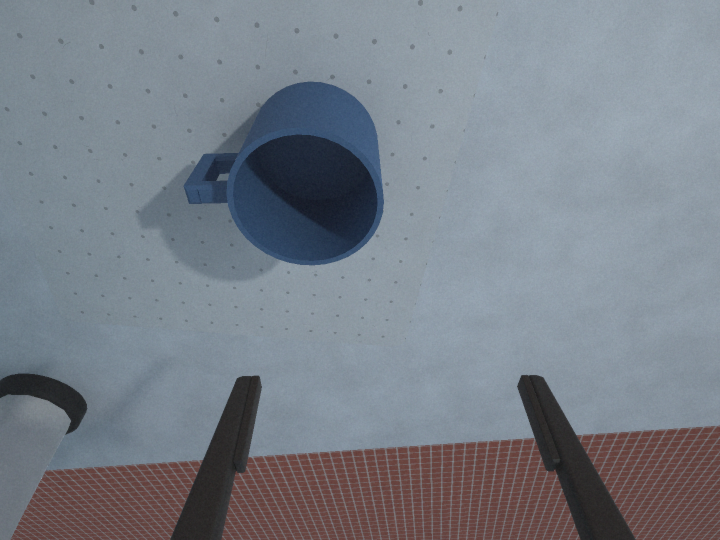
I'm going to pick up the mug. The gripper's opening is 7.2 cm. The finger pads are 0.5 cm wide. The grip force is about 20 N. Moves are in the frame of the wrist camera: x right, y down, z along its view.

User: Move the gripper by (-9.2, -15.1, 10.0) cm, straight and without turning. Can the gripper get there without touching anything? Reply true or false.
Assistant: true

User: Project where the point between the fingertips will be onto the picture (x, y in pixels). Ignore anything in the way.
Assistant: (195, 33)
